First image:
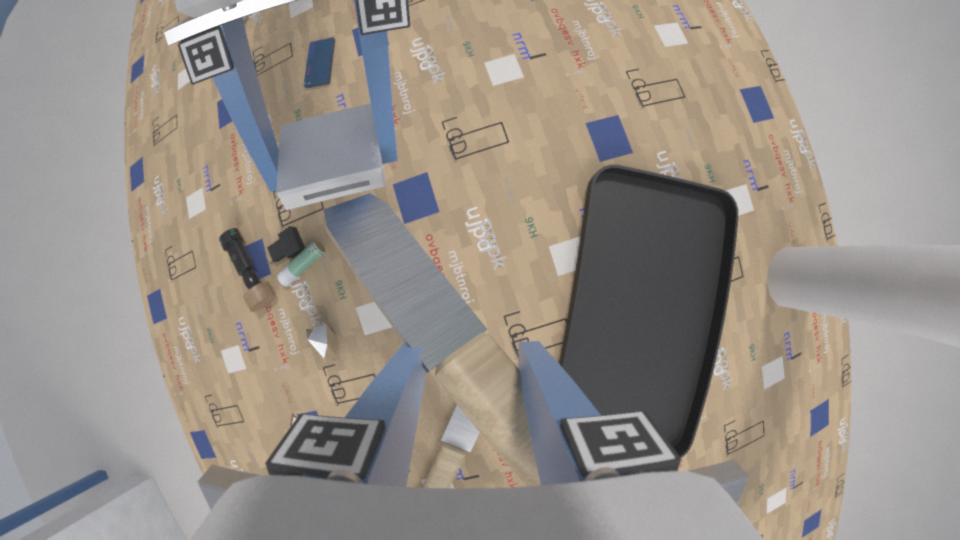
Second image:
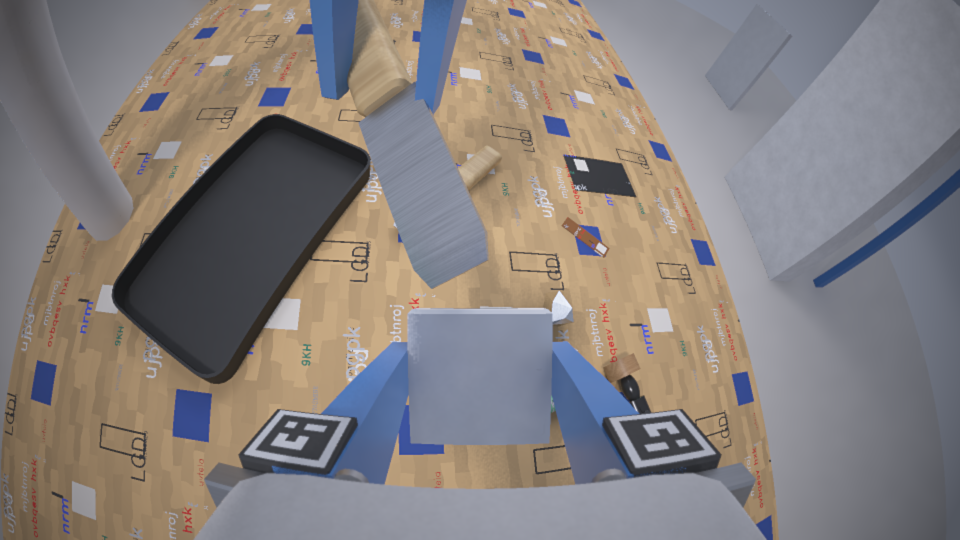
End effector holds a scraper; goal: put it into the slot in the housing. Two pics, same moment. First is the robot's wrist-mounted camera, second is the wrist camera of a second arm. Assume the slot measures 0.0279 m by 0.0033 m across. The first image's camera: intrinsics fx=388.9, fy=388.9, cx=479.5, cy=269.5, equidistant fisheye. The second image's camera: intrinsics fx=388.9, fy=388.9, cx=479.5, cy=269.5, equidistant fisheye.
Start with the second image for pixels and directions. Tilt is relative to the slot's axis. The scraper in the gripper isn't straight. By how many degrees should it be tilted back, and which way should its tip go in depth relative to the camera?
8°, tip away from the camera

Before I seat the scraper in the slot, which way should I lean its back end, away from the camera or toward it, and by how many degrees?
Toward the camera, by 8 degrees.

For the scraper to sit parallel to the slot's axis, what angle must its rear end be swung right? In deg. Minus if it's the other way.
+23

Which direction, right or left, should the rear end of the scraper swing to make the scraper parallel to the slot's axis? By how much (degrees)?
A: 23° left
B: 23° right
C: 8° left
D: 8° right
B

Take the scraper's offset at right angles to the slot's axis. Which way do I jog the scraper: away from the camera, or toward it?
away

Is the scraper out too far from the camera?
No

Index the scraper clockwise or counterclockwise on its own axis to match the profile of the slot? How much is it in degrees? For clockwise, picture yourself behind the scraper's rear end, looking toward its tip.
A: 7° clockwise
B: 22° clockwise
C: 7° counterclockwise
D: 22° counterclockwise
D

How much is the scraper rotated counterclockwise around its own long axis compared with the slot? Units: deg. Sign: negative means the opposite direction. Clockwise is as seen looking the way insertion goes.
-22

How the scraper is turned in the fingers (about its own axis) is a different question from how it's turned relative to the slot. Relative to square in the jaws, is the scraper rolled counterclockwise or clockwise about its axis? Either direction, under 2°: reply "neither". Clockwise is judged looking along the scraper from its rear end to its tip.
clockwise

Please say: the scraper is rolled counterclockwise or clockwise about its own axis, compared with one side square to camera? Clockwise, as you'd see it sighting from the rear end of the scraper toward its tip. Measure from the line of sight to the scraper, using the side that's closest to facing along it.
clockwise
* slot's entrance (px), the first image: (336, 190)
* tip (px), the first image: (347, 201)
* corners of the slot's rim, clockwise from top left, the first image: (302, 195), (368, 179), (370, 185), (305, 200)
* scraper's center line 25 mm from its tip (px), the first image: (382, 250)
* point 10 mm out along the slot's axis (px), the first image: (338, 209)
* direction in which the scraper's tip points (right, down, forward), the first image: [-0.63, -0.75, 0.21]
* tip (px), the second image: (459, 275)
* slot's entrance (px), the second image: (474, 308)
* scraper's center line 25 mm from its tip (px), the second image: (429, 205)
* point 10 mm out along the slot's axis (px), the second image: (474, 277)
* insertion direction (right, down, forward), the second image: [0.00, 1.00, -0.06]
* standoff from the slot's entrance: 10.6 mm
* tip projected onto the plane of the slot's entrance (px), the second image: (459, 309)
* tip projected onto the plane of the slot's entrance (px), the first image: (345, 181)

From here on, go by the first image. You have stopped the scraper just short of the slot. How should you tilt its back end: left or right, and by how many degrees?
Left, 24°
